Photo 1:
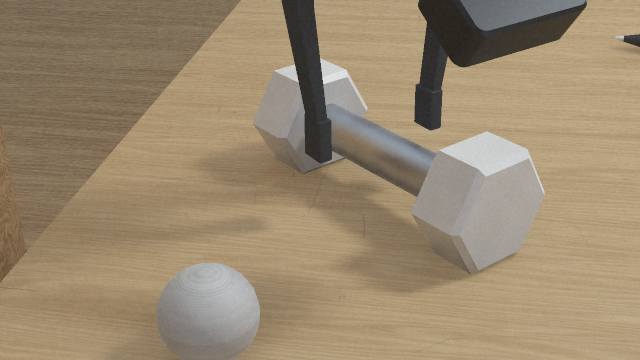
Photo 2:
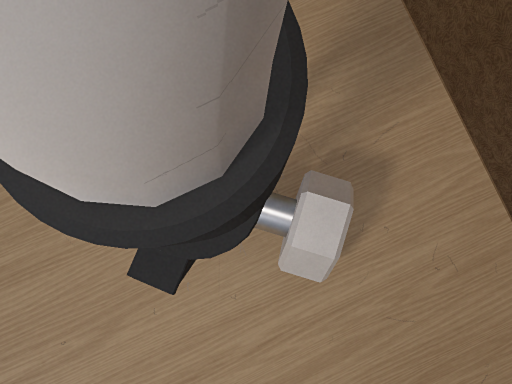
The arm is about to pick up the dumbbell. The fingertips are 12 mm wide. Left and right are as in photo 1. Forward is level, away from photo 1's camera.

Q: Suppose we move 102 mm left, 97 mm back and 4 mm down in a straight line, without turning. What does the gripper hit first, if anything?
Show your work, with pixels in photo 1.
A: Path of the gripper's tip: [374, 140] to [147, 250]
Height above the table: 36 mm to 31 mm
After 16 mm, a finger hits the dumbbell at [408, 140].
Answer: The dumbbell
